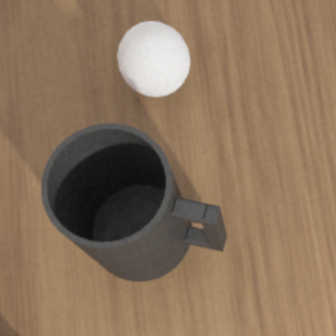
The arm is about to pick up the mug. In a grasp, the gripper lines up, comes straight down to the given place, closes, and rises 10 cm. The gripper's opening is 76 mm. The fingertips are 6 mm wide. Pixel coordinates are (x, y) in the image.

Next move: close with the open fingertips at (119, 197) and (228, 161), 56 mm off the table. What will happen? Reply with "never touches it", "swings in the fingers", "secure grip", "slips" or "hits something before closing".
secure grip
